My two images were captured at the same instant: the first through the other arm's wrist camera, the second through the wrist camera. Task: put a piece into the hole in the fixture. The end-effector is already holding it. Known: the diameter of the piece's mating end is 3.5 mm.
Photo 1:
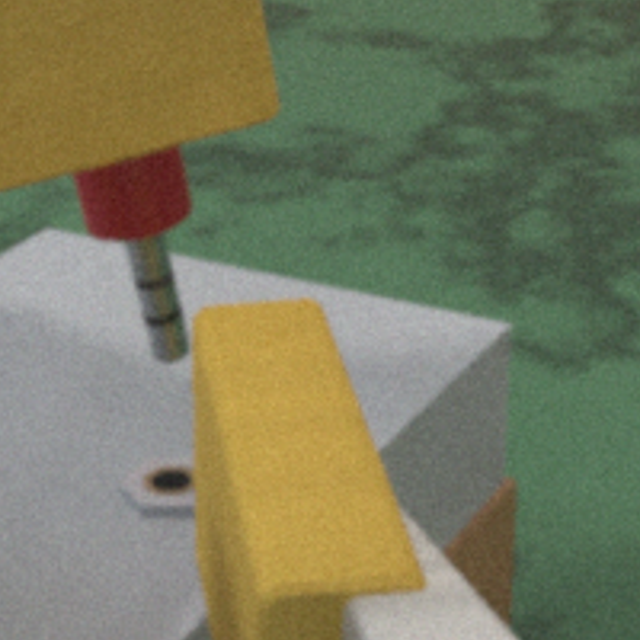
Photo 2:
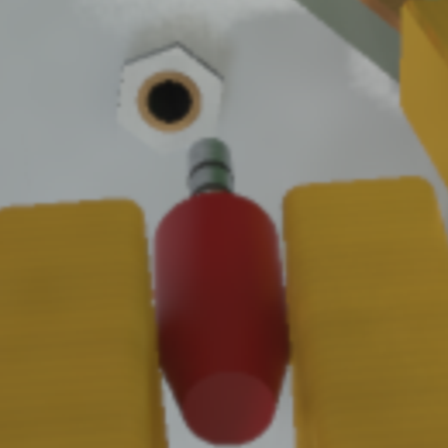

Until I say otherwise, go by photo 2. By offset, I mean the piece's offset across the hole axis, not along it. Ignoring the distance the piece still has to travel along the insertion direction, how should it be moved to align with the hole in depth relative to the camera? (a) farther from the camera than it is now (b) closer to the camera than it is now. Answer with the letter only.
a
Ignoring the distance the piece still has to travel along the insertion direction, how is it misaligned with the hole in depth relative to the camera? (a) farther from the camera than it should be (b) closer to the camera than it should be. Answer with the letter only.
b
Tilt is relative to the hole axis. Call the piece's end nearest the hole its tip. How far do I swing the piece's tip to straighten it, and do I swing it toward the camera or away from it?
8°, away from the camera
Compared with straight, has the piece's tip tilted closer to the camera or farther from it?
Closer to the camera.
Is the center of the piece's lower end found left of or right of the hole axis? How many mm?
Right, 3.5 mm
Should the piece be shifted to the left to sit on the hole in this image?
Yes
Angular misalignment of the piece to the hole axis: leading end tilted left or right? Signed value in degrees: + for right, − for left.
-3
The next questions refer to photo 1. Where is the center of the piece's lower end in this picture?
(172, 356)
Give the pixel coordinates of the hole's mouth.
(171, 480)
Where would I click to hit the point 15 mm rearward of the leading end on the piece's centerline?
(136, 205)
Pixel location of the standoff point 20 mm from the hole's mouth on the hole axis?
(157, 289)
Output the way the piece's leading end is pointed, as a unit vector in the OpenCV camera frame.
[0.22, 0.83, 0.52]
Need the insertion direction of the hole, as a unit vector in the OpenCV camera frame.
[0.07, 0.87, 0.48]
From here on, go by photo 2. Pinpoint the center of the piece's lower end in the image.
(208, 153)
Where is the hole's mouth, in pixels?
(169, 101)
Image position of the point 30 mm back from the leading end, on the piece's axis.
(226, 373)
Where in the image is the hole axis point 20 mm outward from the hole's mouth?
(162, 185)
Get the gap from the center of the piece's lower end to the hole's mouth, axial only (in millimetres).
14.9 mm
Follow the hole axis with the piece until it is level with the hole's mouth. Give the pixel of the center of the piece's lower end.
(210, 94)
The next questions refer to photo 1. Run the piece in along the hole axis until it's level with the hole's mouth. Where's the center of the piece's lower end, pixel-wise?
(182, 499)
